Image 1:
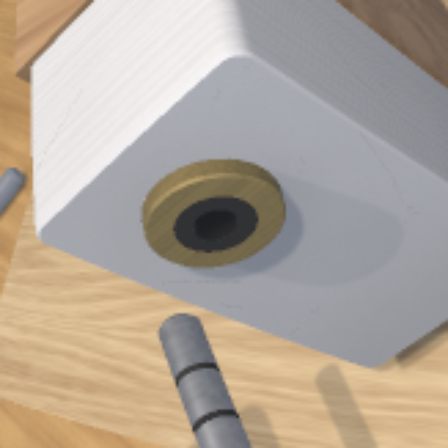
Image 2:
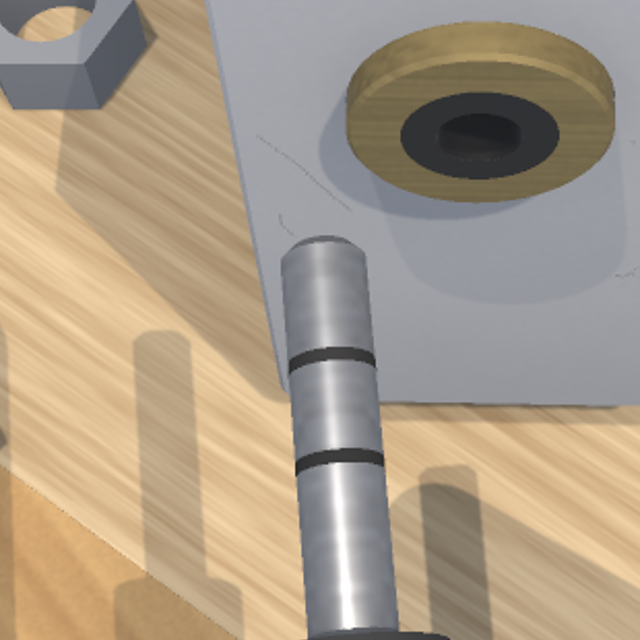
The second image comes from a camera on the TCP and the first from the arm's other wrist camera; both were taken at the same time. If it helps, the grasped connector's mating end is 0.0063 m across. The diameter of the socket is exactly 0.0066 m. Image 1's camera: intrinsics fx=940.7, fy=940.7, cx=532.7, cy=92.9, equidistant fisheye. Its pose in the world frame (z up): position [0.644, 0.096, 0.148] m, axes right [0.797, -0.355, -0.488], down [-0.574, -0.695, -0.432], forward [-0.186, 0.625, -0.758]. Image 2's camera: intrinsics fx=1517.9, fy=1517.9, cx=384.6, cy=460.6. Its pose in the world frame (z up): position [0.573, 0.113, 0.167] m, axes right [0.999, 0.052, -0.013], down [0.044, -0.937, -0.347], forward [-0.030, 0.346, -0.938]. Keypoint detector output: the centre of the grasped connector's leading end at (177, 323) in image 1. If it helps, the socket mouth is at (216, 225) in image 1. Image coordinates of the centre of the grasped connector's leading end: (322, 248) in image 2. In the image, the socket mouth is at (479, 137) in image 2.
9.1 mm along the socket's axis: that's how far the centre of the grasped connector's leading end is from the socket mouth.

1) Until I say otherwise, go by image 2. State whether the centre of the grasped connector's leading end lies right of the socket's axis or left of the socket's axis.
Left
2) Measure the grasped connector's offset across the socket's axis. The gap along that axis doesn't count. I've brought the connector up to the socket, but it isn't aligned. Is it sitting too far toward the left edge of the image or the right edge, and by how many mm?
The left edge, 11.6 mm
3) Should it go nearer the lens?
Yes
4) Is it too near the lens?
No
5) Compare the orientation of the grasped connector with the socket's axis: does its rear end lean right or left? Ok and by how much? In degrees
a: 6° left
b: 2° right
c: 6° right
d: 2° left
c
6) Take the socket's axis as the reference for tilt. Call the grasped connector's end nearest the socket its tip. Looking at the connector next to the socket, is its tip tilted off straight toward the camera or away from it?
Its tip is tilted off toward the camera.
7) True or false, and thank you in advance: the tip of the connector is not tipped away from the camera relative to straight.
True
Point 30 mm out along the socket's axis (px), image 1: (262, 416)
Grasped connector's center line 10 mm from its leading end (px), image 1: (199, 382)
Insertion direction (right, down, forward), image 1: [-0.38, -0.68, 0.63]
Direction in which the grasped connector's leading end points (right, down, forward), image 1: [-0.50, -0.64, 0.58]
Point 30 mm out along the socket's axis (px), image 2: (478, 515)
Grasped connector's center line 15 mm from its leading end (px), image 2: (338, 441)
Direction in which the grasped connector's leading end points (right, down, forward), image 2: [-0.09, -0.96, 0.27]
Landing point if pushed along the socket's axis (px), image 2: (326, 141)
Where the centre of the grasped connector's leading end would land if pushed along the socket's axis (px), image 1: (167, 270)
